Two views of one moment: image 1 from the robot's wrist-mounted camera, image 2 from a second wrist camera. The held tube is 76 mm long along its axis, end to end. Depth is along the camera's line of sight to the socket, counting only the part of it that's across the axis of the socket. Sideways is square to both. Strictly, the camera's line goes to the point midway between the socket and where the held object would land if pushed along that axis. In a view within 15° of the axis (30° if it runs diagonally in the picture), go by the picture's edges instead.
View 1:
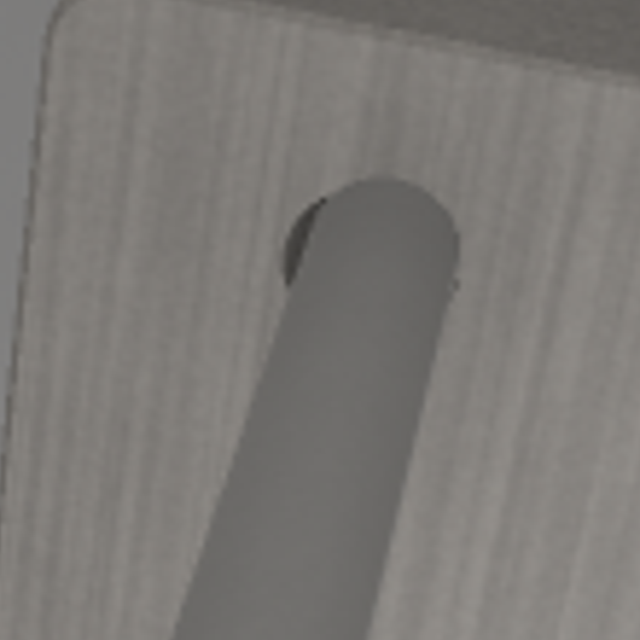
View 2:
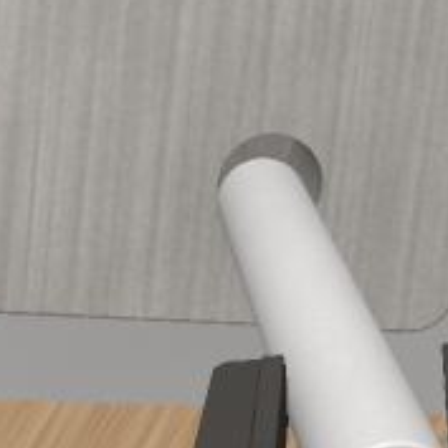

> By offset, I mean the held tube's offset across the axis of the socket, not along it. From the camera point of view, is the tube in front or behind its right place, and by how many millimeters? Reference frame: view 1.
In front, 2 mm
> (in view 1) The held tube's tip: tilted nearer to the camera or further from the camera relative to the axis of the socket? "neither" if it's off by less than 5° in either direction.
neither
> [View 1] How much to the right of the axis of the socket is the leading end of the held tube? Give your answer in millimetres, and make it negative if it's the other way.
1
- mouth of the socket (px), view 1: (369, 268)
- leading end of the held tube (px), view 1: (385, 245)
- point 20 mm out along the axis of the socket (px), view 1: (324, 420)
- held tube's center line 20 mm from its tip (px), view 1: (341, 396)
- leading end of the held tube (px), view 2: (262, 201)
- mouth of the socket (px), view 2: (270, 184)
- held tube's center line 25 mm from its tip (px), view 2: (293, 274)
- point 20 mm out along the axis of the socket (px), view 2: (296, 238)
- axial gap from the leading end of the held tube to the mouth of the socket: 0 mm
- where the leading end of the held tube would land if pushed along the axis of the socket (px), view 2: (261, 201)
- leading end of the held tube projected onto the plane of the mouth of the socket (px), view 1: (385, 244)
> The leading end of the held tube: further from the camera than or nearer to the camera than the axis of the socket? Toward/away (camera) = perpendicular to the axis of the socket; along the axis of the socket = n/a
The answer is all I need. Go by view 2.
further
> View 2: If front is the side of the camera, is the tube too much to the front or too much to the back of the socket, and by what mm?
Too much to the back, 1 mm.
